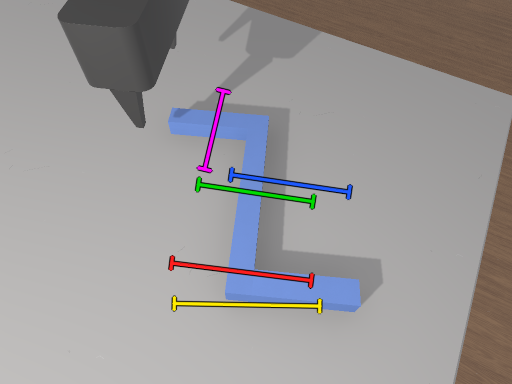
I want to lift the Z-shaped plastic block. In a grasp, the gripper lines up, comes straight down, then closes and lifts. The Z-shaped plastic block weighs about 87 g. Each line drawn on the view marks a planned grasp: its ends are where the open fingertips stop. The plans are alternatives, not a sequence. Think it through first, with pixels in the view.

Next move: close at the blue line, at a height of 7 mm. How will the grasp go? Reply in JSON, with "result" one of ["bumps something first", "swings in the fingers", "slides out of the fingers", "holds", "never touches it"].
Open fingertips: (231, 174) and (349, 192)
Way in: clear.
The fingers overlap it by 10 mm from their tips.
Width at the pads: 18 mm
Once gripped, the pads press on it about 5° from head-on.
Weight: about 87 g
Center of mass: (250, 195), 19 mm horizontally from the middle of where it's gripped
The pads can hold that.
Answer: {"result": "holds"}

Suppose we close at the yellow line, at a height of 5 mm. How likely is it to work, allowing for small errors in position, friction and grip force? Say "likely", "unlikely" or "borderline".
Open fingertips: (174, 303) and (319, 306)
Way in: a finger hits the Z-shaped plastic block at (330, 303).
Answer: unlikely

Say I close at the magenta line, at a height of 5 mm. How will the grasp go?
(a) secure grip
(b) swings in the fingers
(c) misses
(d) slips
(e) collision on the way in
Open fingertips: (204, 169) and (223, 90)
Way in: clear.
The fingers overlap it by 12 mm from their tips.
Width at the pads: 18 mm
Once gripped, the pads press on it head-on.
Weight: about 87 g
Center of mass: (250, 195), 86 mm horizontally from the middle of where it's gripped
The pads can hold that.
Answer: a
